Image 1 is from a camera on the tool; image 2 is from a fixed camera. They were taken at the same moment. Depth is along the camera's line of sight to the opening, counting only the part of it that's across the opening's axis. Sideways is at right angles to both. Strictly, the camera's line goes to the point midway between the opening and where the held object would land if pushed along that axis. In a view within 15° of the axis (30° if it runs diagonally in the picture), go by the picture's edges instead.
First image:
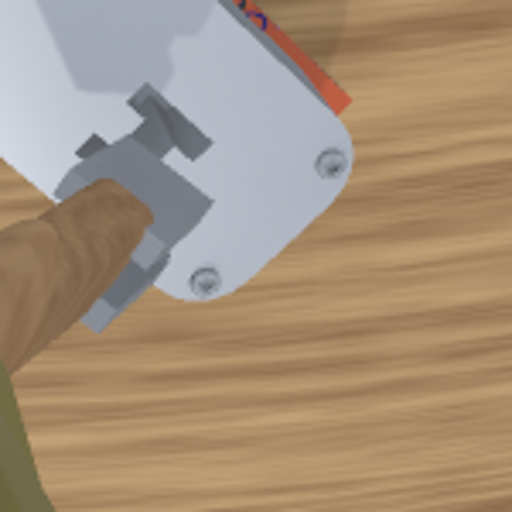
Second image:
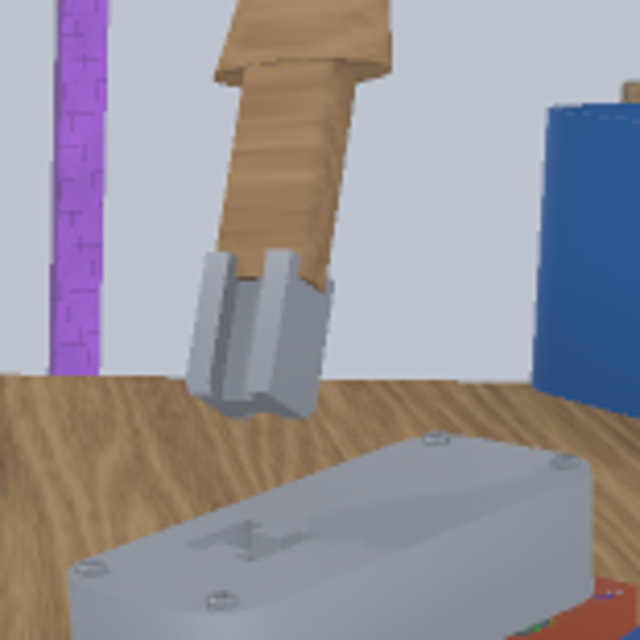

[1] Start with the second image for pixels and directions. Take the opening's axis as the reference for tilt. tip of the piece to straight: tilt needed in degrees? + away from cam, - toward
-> +31.0°

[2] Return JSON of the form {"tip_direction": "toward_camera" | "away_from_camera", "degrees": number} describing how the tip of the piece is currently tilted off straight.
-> {"tip_direction": "toward_camera", "degrees": 31.0}

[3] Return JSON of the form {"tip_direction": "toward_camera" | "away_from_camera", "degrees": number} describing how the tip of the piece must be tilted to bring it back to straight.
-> {"tip_direction": "away_from_camera", "degrees": 31.0}

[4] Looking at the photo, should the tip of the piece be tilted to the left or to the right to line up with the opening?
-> To the right.

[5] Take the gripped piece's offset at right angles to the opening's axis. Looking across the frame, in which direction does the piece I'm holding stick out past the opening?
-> To the right.

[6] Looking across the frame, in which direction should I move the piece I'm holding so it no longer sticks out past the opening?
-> To the left.

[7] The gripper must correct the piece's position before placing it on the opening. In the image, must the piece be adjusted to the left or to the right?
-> To the left

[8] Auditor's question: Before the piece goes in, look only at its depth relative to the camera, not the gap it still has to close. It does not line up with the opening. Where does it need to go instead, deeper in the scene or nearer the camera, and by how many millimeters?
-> Nearer the camera, 3.9 mm

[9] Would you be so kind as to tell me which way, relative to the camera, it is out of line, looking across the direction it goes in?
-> Away from the camera

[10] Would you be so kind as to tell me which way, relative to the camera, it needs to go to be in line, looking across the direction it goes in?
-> Toward the camera
